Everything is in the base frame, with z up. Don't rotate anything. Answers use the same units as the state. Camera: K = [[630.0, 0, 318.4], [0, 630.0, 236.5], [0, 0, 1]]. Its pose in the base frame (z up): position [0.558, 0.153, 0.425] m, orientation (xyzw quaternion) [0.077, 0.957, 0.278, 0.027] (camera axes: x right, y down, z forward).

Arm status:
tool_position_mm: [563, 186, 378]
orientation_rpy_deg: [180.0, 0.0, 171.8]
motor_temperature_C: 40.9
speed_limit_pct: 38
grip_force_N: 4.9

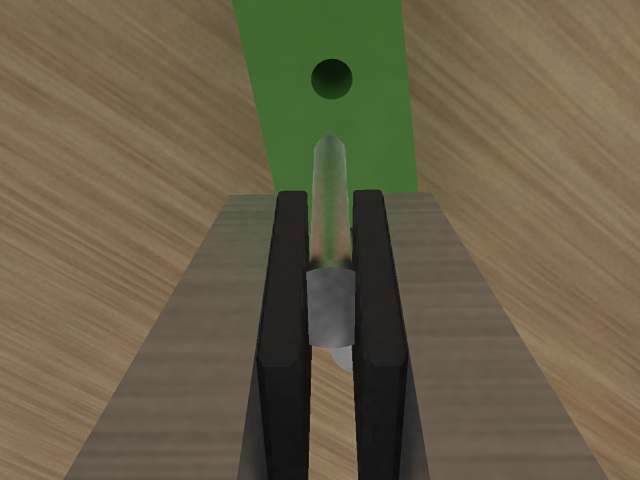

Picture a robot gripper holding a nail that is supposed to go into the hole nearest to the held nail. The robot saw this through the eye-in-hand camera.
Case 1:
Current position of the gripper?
[563, 186, 378]

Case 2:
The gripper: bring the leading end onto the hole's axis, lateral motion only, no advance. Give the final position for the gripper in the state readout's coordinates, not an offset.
[562, 181, 378]

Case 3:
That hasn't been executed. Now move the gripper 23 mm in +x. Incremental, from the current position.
[23, 0, 0]
